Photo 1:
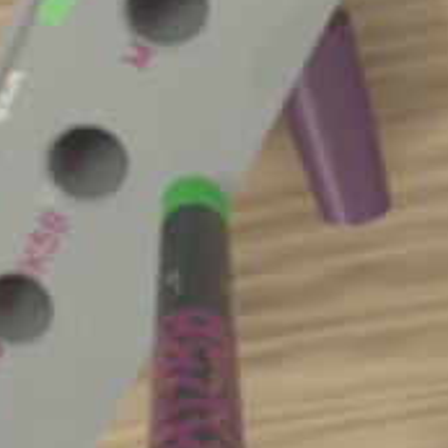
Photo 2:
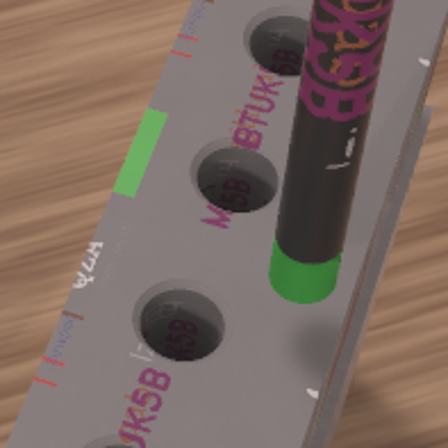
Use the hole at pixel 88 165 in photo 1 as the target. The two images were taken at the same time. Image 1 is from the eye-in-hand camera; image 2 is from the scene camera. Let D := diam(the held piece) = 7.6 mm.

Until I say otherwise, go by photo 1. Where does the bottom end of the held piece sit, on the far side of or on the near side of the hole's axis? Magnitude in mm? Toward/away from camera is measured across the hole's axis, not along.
Far side, 0.4 mm
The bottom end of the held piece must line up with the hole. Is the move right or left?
Left
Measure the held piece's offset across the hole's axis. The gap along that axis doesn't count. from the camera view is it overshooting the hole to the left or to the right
to the right
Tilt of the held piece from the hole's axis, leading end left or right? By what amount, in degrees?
Right, 1.5°
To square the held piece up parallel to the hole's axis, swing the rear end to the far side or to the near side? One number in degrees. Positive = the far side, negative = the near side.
+1.8
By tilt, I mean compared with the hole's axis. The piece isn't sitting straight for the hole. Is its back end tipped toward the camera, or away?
Toward
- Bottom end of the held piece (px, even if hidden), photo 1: (194, 203)
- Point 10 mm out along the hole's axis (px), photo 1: (83, 200)
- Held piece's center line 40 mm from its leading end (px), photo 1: (195, 388)
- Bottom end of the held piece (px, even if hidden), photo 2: (301, 281)
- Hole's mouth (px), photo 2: (182, 320)
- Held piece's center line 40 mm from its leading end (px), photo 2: (345, 46)
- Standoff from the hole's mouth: 8.0 mm
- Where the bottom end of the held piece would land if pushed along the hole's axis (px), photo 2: (292, 319)
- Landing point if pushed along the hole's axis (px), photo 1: (192, 175)
